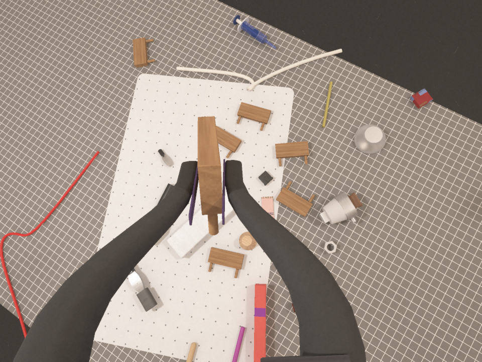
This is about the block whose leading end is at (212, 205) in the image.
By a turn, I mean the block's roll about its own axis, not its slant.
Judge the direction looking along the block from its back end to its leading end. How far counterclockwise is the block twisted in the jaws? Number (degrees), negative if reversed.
5
